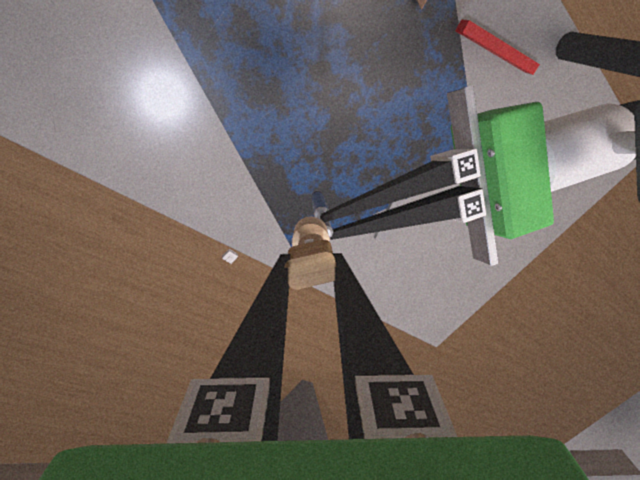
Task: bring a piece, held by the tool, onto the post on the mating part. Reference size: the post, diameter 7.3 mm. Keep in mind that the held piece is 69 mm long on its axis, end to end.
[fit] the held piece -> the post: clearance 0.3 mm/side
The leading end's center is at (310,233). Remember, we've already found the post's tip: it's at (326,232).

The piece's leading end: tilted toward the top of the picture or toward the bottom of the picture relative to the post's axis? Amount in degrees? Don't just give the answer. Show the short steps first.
Leading end at (310,233)
50 mm back along its center line: (311,257)
If it were straight, that would be at (313,260)
The difference has a component of 2.7 px toward the top of the picture
At about 2.18 px/mm, that's 2.7 / 2.18 = 1.2 mm
Its back end leans asin(1.2 / 50) = 1° that way, so its leading end points toward the bottom of the picture
So: 1° down
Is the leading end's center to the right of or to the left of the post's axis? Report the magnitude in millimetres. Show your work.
Leading end at (310,233), post at (326,232)
Gap along the axis ≈ 0.4 mm
Pushed straight on, it lands at (310,233)
Its miss has a component of 15.6 px left
Scale that way ≈ 1.77 px/mm
Offset = 15.6 / 1.77 = 8.8 mm
So: 8.8 mm left
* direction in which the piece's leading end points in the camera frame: [-0.03, -0.23, 0.97]
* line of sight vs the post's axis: 14°
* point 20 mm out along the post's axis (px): (328,242)
